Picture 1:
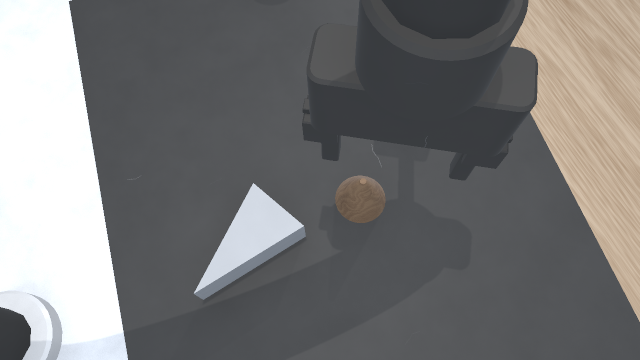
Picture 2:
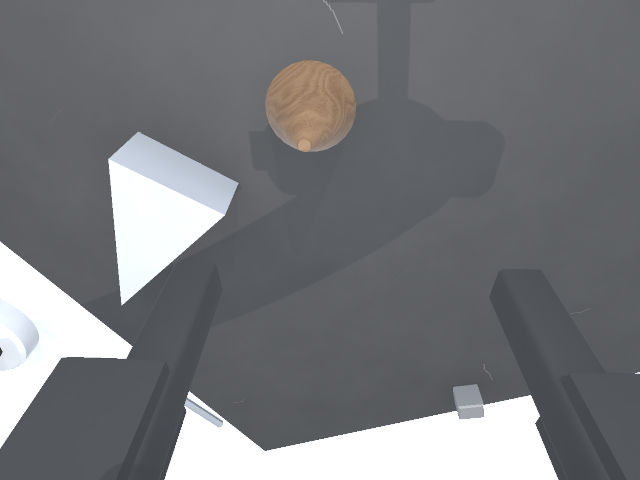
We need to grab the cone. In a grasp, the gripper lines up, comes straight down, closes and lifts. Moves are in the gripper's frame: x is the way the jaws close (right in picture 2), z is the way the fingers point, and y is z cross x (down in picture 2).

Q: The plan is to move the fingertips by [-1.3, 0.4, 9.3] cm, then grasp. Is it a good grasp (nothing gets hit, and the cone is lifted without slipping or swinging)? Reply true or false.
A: false

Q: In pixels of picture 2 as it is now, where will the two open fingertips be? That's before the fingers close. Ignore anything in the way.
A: [240, 158] and [404, 160]

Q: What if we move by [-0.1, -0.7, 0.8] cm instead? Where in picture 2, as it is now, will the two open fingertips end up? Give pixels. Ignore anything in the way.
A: [219, 245] and [486, 250]

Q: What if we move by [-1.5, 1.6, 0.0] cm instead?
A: [183, 313] and [432, 319]

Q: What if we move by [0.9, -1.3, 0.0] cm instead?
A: [244, 246] and [537, 252]

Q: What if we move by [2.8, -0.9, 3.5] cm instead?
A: [316, 195] and [549, 198]
